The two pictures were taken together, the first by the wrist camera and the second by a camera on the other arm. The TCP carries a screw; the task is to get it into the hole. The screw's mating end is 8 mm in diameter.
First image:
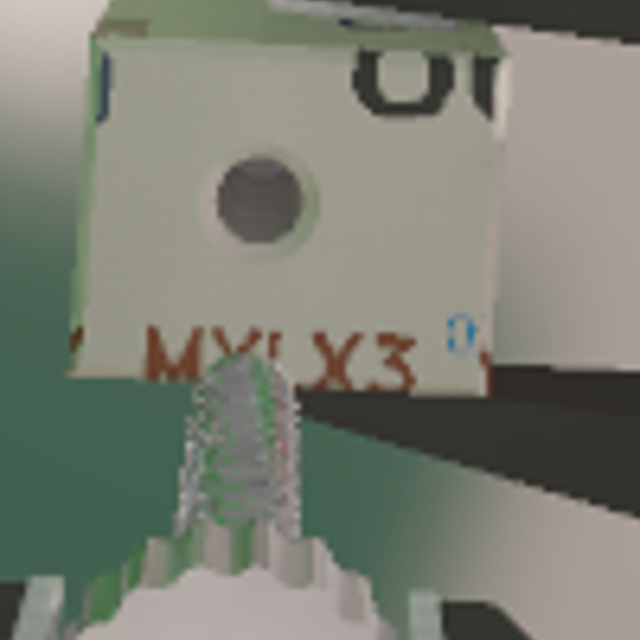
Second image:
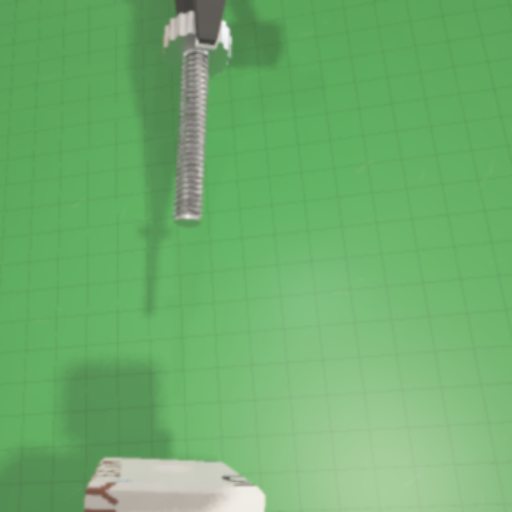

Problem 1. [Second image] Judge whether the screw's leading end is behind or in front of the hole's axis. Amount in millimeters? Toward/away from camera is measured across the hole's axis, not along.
0.1 mm behind
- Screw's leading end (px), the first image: (245, 401)
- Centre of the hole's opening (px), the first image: (259, 204)
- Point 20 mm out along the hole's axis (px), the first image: (256, 252)
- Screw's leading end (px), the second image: (187, 222)
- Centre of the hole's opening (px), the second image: (173, 468)
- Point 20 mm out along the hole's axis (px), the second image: (178, 388)
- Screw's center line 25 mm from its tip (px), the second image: (192, 136)
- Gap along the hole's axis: 64.8 mm
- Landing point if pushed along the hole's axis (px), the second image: (173, 468)
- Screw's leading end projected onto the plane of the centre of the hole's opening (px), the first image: (258, 204)
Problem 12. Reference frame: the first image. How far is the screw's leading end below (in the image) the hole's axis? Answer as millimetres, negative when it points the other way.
0.0
